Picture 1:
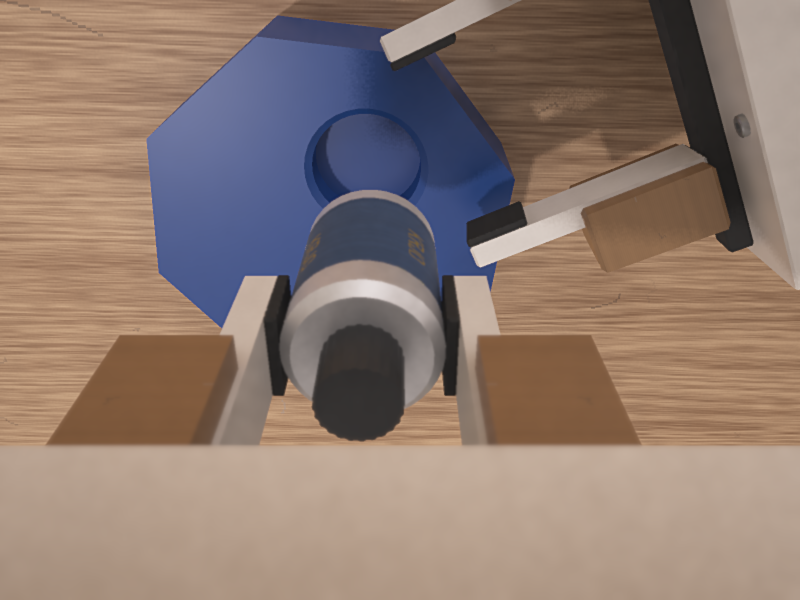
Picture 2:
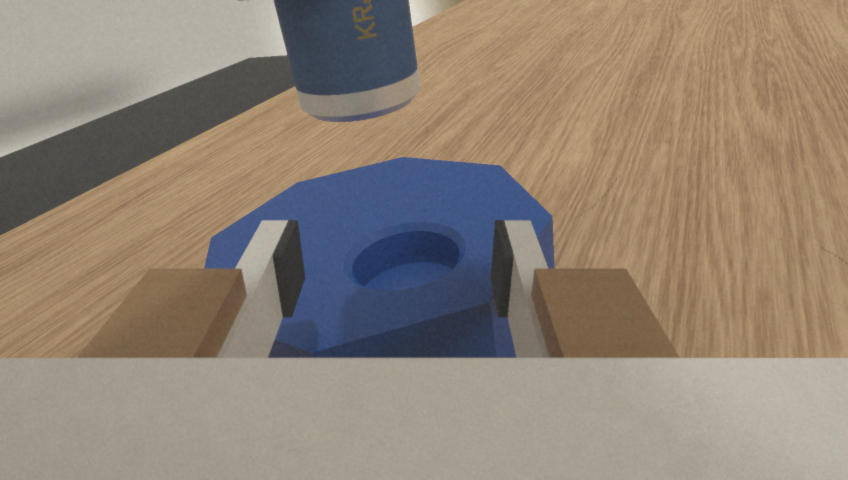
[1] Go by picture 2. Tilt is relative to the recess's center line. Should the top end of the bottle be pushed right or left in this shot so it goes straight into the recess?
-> Left.

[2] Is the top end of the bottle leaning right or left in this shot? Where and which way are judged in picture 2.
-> Right.

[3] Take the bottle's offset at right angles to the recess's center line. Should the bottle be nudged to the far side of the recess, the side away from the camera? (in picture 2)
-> Yes

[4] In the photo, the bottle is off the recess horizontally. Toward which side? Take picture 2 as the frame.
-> The left side

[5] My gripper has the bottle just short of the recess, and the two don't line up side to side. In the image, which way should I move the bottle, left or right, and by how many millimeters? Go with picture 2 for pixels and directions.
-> Right, 2.5 mm
